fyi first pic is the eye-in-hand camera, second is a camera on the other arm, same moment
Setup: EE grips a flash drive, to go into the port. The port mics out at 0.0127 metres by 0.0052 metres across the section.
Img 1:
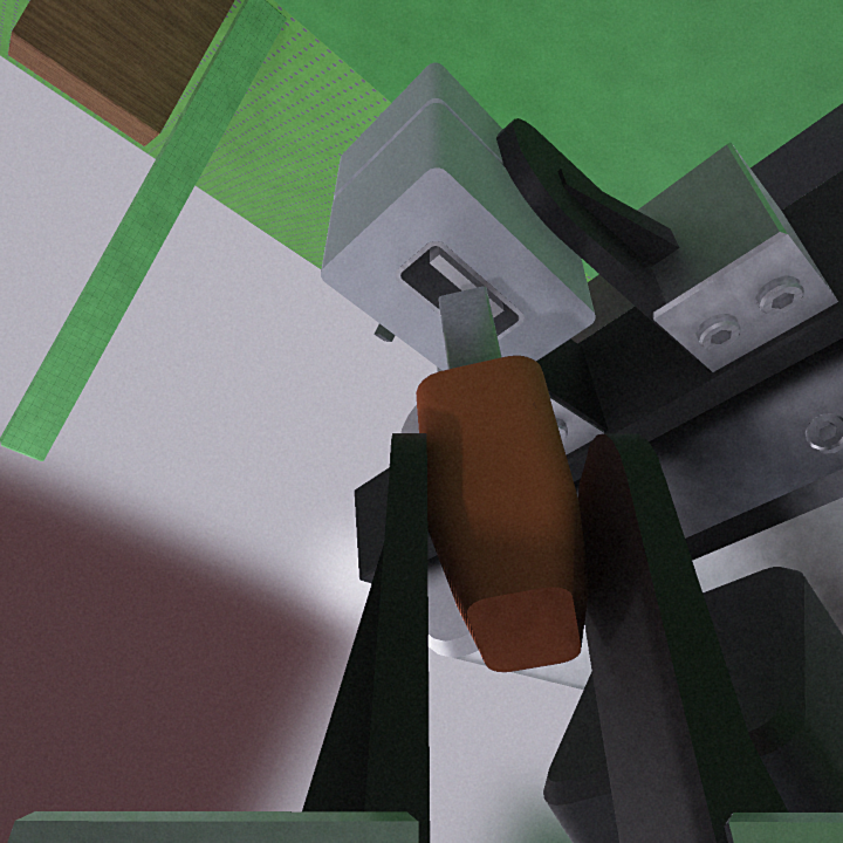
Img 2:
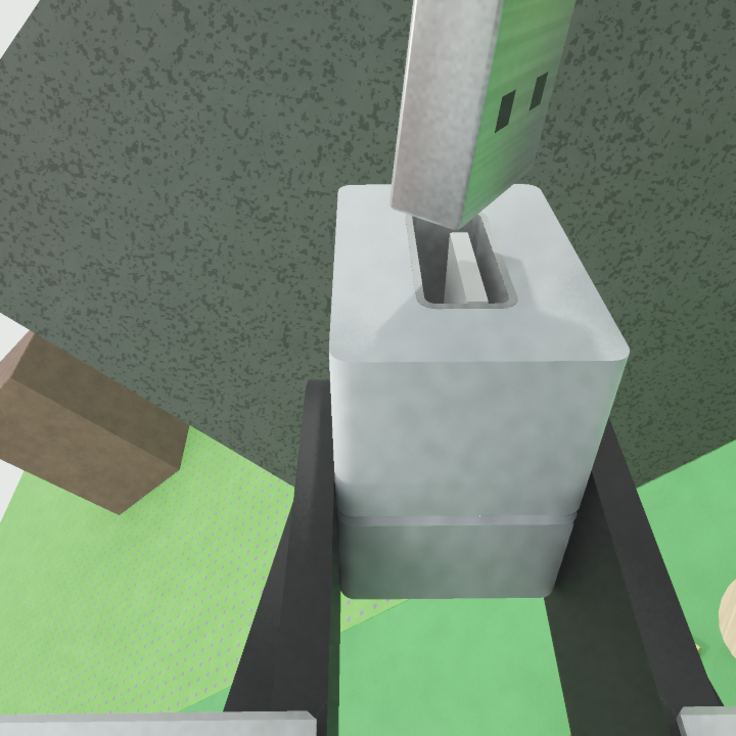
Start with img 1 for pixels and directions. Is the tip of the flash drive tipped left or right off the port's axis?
Left

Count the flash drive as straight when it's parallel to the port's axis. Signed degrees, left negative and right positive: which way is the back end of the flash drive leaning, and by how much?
+4°

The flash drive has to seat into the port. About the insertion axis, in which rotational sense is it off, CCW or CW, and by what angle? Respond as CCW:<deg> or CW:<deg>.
CW:32

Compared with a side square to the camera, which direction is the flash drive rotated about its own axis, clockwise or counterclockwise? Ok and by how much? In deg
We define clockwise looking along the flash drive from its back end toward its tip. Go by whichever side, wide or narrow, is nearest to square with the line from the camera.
Counterclockwise, 2°

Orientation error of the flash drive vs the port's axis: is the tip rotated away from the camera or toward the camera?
Away

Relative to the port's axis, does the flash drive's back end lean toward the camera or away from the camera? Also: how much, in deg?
Toward, 3°

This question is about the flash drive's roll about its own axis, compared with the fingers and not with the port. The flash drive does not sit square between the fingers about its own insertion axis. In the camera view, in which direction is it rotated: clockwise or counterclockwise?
Counterclockwise

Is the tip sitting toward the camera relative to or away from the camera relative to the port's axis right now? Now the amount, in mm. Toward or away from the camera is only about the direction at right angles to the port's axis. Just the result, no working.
Away, 1.2 mm

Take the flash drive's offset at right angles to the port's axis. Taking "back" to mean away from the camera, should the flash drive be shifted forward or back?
forward
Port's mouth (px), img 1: [461, 297]
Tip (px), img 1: [473, 340]
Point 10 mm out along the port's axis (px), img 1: [464, 364]
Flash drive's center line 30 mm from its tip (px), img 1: [522, 612]
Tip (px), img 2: [465, 188]
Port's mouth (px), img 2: [455, 253]
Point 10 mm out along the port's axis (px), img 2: [470, 101]
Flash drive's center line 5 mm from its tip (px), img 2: [482, 104]
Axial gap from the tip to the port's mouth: 5.3 mm
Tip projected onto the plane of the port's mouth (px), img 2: [458, 264]
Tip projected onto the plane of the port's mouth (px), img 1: [471, 306]
